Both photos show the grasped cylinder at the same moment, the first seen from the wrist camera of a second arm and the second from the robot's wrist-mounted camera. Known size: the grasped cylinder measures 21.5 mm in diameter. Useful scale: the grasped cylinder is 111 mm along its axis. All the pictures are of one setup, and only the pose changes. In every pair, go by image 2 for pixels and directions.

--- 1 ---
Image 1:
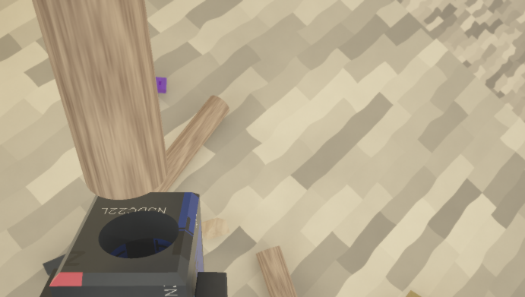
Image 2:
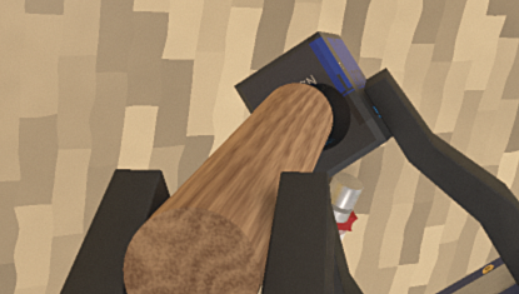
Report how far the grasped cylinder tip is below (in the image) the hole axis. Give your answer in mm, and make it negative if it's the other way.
-1.0
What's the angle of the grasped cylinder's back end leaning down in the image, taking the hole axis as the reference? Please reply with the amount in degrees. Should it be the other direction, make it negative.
8
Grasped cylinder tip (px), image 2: (297,118)
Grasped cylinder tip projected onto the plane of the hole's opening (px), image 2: (310,113)

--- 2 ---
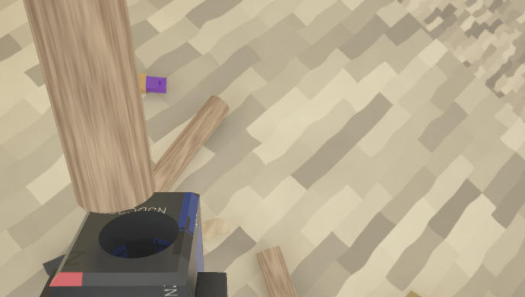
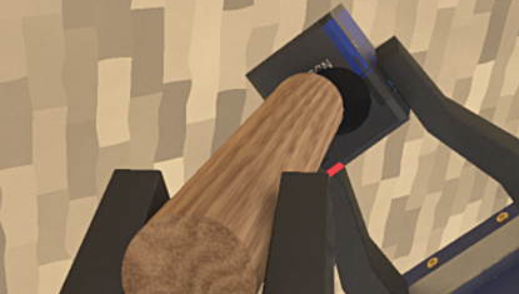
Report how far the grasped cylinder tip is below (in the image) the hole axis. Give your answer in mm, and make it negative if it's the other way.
-0.2
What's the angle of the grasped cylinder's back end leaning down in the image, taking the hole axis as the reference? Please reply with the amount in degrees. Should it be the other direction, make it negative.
2
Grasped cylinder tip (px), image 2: (307,108)
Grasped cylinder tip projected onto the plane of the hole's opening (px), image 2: (312,100)

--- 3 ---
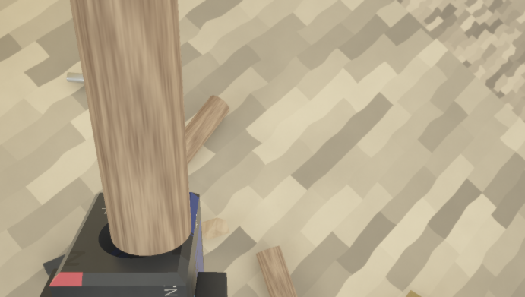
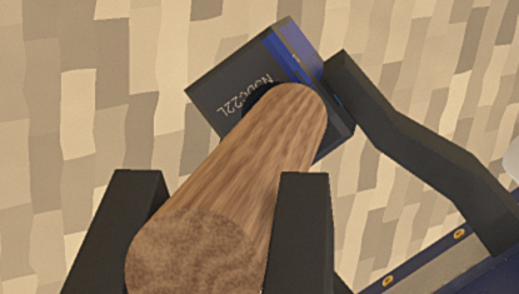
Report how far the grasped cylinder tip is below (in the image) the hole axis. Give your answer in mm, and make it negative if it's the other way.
-0.4
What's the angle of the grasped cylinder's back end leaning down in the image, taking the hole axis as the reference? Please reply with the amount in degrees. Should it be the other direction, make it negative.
0
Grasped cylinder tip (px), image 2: (291,118)
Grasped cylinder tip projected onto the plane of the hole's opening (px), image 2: (293,116)

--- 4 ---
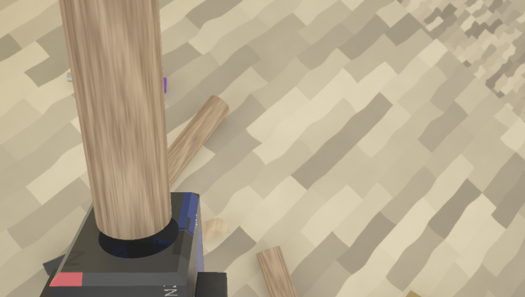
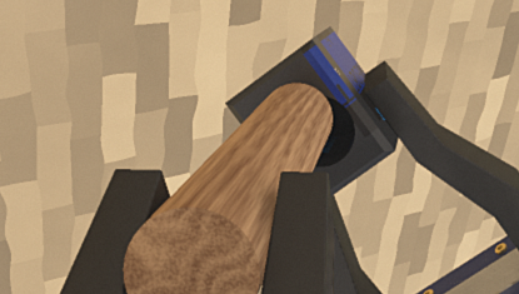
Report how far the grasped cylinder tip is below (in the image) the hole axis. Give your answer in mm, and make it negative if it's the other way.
-4.1
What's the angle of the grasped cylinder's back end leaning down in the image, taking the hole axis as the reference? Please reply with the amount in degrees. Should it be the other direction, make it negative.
0
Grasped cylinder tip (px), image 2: (297,118)
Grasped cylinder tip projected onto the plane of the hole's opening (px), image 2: (297,117)
